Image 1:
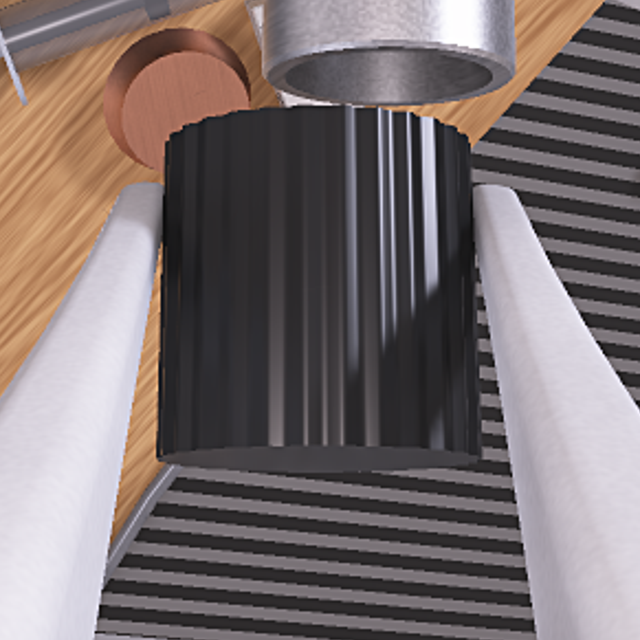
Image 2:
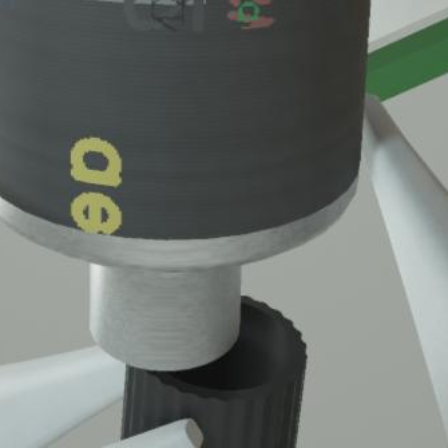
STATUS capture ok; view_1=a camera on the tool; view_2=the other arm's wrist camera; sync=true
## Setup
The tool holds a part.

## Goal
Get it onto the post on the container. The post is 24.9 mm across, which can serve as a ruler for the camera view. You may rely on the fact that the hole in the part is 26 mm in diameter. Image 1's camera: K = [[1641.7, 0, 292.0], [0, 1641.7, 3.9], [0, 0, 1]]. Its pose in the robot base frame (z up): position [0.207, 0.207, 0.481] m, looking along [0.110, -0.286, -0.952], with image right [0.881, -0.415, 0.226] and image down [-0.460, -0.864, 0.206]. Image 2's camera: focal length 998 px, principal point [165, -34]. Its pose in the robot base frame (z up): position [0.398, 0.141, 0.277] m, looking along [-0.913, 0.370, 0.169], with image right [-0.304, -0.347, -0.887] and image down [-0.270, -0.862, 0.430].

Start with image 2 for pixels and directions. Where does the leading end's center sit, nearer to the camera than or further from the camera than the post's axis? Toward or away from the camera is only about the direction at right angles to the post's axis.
Further

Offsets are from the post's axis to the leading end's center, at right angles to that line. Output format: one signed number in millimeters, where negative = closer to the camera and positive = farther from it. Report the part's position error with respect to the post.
4.4

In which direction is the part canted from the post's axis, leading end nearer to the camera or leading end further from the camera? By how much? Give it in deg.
0°

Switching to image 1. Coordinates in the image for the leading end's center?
[317, 148]

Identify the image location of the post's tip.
[388, 78]

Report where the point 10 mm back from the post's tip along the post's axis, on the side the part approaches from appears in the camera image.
[389, 179]

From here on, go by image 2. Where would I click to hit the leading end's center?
[217, 340]

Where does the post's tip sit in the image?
[164, 325]

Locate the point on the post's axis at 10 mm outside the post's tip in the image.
[164, 377]

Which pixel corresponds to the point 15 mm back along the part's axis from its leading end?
[210, 414]

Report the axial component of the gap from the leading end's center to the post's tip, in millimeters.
5.5

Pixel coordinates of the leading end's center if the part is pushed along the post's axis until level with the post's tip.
[218, 312]

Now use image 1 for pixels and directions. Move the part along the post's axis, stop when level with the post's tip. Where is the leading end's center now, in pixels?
[317, 95]
